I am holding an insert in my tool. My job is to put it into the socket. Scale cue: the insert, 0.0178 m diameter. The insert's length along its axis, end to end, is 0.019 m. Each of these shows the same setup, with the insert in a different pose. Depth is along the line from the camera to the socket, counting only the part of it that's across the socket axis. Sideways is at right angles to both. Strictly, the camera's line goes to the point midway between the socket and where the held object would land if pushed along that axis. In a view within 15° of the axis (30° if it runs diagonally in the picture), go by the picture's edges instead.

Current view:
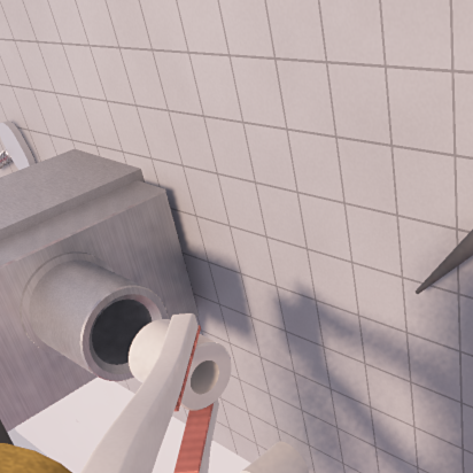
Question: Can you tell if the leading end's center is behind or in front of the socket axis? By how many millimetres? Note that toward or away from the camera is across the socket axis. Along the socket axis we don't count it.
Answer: 0 mm
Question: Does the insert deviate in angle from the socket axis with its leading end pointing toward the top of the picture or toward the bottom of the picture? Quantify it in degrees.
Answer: 0 deg
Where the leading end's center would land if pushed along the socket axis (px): (127, 334)
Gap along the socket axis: 14 mm

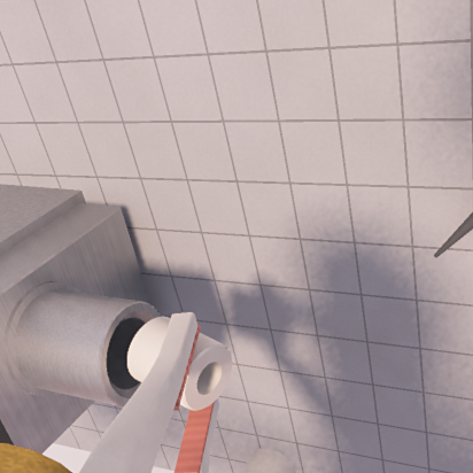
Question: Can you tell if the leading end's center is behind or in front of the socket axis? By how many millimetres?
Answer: 1 mm behind
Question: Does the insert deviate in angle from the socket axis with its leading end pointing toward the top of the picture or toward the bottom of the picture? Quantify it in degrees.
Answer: 14 deg up
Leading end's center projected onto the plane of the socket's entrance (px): (140, 346)
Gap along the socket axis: 4 mm

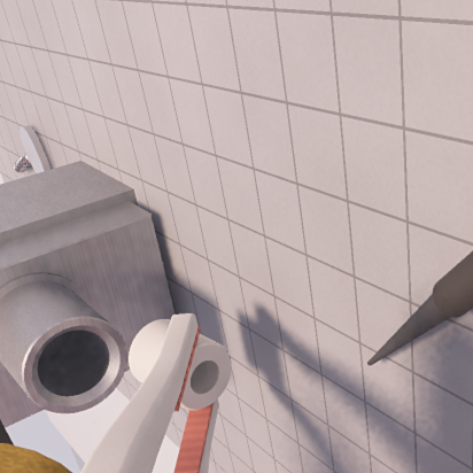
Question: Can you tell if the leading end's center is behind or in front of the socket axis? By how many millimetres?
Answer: 7 mm behind
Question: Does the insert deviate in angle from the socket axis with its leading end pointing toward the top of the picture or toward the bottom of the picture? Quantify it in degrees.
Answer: 8 deg down
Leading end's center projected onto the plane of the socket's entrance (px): (141, 337)
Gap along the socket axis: 10 mm

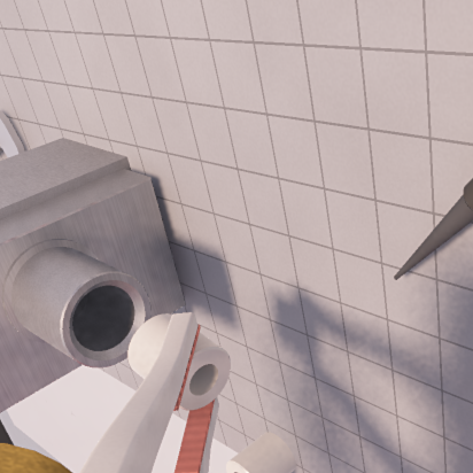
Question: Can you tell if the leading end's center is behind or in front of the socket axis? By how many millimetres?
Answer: 3 mm behind
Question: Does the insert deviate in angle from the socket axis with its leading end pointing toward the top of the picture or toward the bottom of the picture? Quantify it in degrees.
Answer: 6 deg up
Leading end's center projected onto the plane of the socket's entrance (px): (117, 322)
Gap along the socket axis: 19 mm

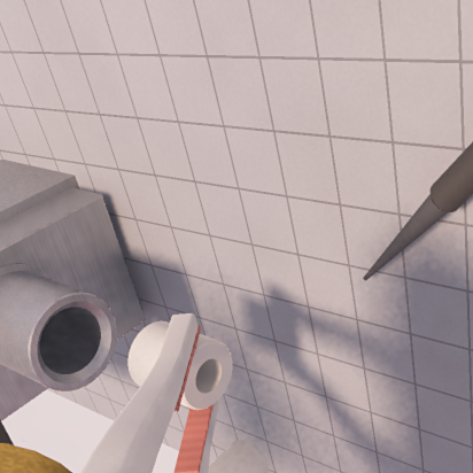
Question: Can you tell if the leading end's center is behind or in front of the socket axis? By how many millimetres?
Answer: 5 mm behind
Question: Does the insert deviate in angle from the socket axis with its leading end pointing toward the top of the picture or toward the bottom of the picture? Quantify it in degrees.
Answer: 0 deg
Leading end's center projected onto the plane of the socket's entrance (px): (99, 331)
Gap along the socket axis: 23 mm

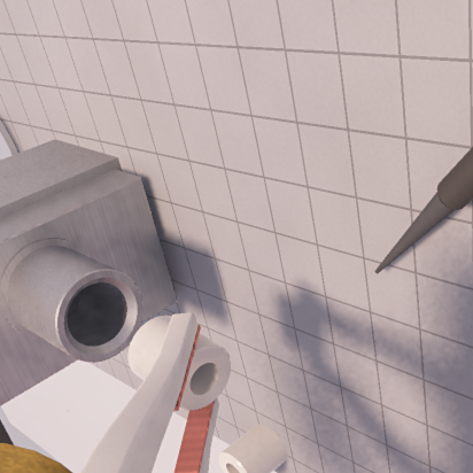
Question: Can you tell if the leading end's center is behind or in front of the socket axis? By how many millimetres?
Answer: 0 mm
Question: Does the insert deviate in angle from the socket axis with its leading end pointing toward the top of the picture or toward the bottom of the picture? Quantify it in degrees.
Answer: 4 deg up
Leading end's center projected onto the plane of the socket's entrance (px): (101, 317)
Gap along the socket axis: 26 mm

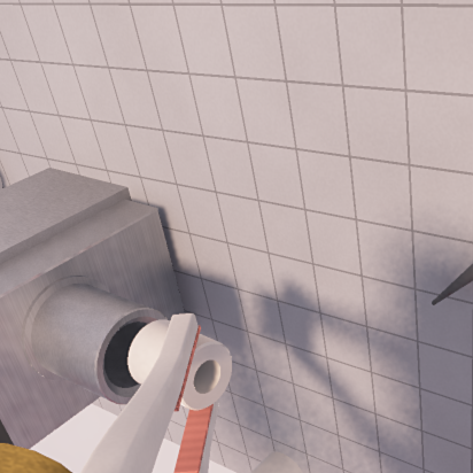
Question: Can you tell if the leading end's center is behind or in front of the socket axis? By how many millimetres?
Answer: 4 mm in front
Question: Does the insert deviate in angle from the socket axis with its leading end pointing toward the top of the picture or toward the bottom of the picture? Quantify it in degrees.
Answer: 2 deg up
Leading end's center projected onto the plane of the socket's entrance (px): (132, 342)
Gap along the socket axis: 9 mm

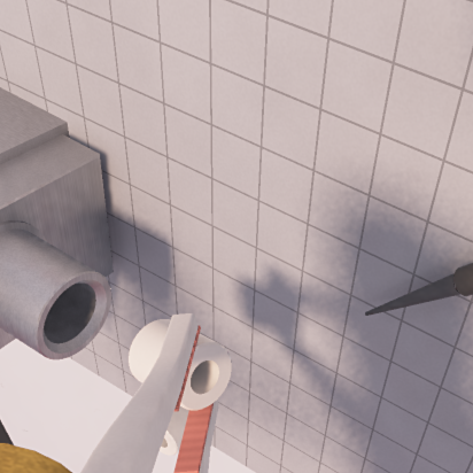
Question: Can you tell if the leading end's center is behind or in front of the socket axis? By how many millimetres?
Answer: 5 mm in front
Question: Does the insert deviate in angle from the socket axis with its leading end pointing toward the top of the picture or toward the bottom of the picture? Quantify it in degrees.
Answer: 2 deg down
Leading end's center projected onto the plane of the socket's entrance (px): (74, 300)
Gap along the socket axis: 29 mm
